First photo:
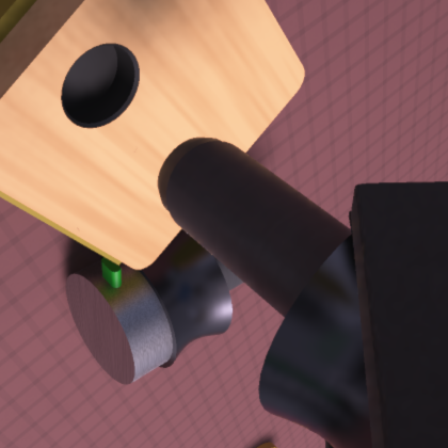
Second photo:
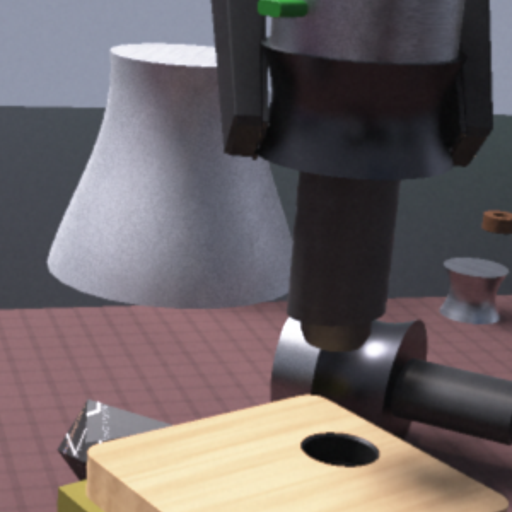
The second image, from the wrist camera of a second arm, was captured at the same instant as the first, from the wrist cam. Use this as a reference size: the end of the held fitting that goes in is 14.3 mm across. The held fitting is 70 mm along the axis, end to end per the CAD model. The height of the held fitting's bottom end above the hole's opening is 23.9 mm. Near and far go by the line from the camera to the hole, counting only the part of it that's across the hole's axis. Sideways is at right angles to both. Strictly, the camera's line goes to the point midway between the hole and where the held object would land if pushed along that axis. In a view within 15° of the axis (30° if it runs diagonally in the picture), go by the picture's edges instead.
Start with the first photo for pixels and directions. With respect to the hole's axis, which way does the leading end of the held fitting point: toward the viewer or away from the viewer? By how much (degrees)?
1 deg toward
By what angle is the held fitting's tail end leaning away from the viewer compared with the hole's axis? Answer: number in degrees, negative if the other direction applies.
1
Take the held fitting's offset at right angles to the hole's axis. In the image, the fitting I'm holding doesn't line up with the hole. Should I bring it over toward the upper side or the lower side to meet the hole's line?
upper
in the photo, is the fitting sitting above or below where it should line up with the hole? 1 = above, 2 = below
2
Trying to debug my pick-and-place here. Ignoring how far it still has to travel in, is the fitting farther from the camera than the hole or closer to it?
Farther
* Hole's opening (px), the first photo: (101, 87)
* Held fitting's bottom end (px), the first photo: (186, 169)
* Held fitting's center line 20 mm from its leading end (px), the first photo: (270, 236)
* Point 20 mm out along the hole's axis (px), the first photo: (170, 140)
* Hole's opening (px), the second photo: (339, 449)
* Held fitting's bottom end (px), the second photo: (333, 340)
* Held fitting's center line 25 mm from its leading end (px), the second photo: (345, 220)
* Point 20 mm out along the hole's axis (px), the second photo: (350, 359)
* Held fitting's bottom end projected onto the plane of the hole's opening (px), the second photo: (322, 448)
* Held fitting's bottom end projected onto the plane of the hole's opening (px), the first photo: (105, 104)
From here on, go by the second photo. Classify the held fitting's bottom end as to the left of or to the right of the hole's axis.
Left
